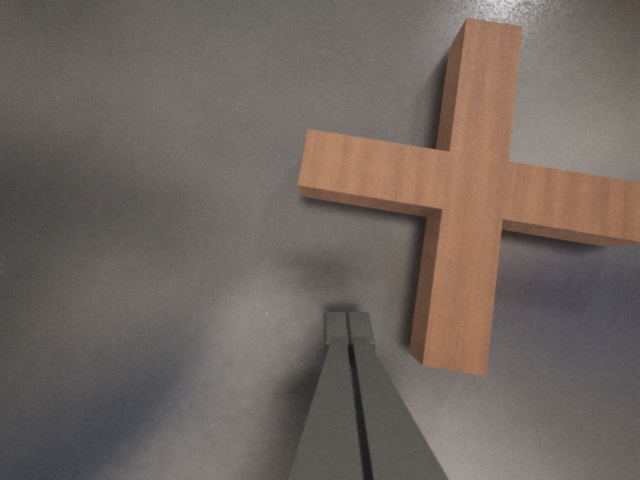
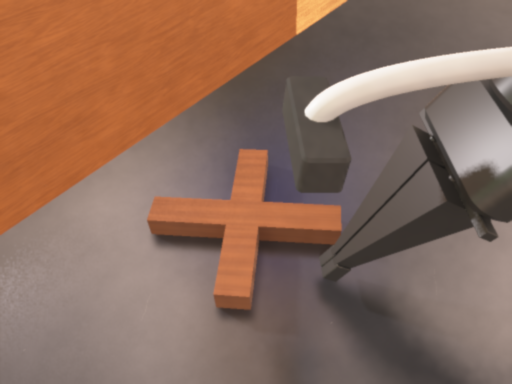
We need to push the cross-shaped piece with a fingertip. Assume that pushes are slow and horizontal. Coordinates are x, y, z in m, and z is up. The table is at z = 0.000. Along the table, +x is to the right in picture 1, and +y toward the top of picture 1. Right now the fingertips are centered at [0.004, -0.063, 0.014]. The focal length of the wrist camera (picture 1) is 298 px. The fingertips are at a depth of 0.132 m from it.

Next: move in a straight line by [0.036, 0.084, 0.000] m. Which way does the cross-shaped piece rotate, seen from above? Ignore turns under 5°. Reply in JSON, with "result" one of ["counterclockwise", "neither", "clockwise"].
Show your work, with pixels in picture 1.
The push goes from [345, 322] to [419, 140].
In picture 1, it goes mostly up.
The center of mass is at [465, 190]. Projected to the push's height, it's at [469, 188].
The push's line passes left of the center of mass.
Pushing up, left of the center of mass, turns it clockwise.
Answer: {"result": "clockwise"}
